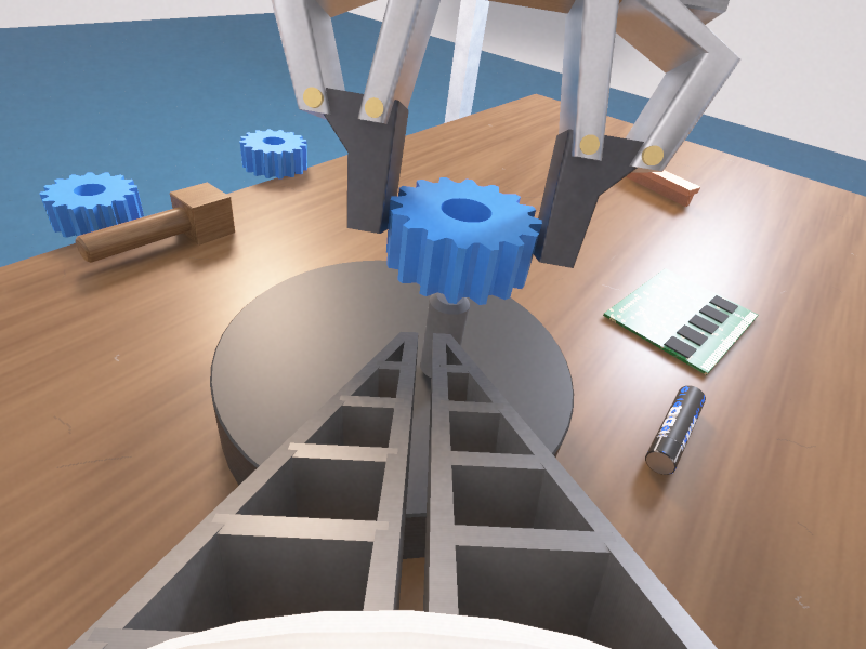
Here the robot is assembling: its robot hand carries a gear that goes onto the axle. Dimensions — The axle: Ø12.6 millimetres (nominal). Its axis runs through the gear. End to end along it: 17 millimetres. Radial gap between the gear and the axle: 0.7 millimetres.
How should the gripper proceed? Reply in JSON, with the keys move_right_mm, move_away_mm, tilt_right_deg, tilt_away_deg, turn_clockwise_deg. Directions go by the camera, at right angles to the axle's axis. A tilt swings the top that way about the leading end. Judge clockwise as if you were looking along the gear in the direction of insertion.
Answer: {"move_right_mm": -0.1, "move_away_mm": 0.0, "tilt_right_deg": 0, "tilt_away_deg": 0, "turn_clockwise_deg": 0}
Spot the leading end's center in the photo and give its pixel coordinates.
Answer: x=457, y=261
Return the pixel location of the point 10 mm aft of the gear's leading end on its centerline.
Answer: x=462, y=231
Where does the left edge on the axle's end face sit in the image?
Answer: x=436, y=294
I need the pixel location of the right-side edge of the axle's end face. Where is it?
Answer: x=464, y=299
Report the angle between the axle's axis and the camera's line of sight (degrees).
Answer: 55
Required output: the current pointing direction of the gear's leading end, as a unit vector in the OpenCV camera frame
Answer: [-0.12, 0.77, 0.62]
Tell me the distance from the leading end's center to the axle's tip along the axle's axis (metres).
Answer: 0.0127
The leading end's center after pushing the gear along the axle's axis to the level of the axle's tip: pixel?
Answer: x=450, y=296
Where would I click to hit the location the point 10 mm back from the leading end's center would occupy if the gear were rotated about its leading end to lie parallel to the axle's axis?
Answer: x=462, y=231
